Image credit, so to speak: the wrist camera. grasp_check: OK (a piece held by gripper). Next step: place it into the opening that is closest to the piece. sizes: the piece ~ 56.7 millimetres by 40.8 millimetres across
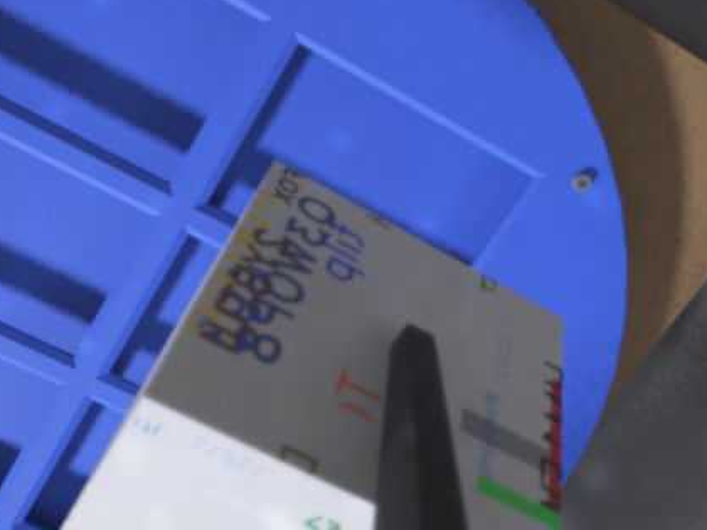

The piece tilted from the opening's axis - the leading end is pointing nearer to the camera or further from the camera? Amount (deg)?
11° nearer
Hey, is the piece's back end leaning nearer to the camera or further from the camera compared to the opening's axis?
further
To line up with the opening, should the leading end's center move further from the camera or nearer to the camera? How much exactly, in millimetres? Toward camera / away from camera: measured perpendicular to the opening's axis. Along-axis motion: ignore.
4.9 mm nearer
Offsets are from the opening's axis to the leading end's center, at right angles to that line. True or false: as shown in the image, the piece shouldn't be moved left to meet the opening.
False
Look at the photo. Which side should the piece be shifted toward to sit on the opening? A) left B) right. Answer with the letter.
A
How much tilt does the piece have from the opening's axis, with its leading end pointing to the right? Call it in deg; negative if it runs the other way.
5
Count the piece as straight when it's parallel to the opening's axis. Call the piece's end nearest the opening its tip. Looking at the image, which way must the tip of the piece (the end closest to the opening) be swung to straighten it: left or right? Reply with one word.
left
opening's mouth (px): (370, 192)
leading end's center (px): (368, 315)
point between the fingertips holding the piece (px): (332, 443)
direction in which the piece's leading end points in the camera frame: [0.09, -0.50, 0.86]
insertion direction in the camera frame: [-0.04, -0.34, 0.94]
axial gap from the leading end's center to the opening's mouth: 41.8 mm
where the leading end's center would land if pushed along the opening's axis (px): (384, 214)
